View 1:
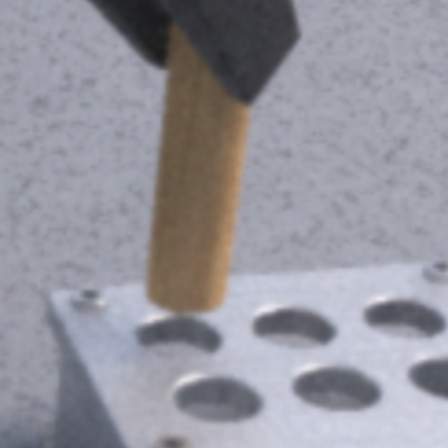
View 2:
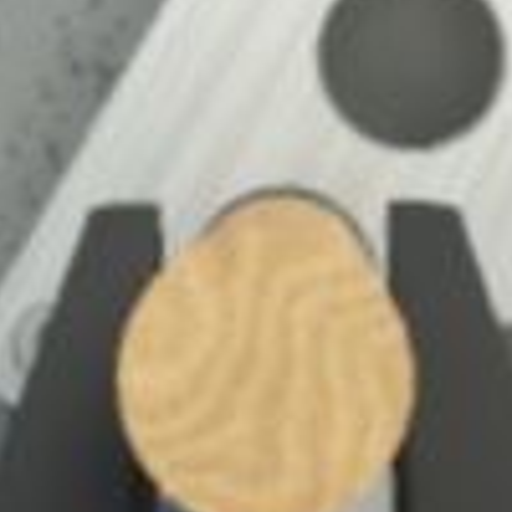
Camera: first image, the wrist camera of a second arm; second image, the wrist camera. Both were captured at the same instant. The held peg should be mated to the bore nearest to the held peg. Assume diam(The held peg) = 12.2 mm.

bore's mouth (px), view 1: (179, 336)
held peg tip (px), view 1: (185, 294)
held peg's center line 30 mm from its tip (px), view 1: (207, 103)
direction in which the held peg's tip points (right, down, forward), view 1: [-0.03, 0.78, 0.62]
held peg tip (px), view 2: (281, 289)
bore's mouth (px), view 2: (282, 286)
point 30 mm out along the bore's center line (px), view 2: (276, 311)
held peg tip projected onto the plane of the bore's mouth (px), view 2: (282, 284)
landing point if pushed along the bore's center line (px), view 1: (180, 335)
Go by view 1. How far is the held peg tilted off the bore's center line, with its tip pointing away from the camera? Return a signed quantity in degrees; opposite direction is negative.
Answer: 0
